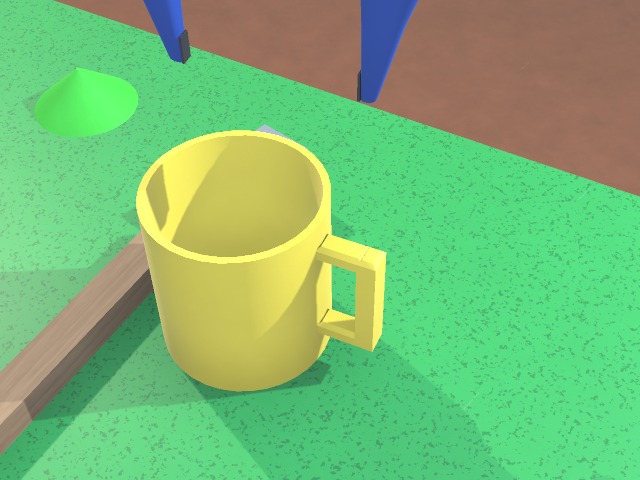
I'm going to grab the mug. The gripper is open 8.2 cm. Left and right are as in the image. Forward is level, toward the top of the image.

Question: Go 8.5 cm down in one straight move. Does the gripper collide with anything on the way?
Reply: No
